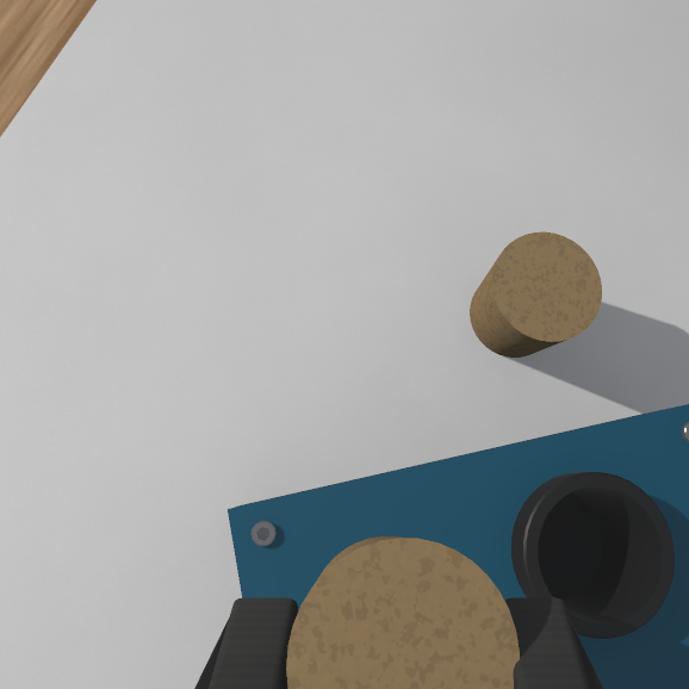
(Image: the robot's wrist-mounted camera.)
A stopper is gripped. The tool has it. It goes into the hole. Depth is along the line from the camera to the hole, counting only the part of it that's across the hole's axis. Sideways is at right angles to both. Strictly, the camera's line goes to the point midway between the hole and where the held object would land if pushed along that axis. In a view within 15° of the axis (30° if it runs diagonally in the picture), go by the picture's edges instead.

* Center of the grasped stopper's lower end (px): (385, 616)
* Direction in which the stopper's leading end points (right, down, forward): [-0.10, 0.23, 0.97]

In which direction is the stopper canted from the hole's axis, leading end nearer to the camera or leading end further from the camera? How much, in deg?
2° further

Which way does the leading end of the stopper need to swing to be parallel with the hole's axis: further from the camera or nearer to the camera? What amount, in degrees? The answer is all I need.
2° nearer
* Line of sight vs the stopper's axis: 10°

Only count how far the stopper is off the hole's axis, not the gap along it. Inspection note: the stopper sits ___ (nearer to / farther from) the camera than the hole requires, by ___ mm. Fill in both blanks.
Nearer to, 35 mm
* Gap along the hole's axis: 21 mm
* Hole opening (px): (600, 553)
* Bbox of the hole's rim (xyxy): [538, 486, 662, 622]

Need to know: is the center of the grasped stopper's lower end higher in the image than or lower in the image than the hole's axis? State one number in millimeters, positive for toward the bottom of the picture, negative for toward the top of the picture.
22

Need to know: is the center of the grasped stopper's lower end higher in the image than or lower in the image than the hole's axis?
Lower
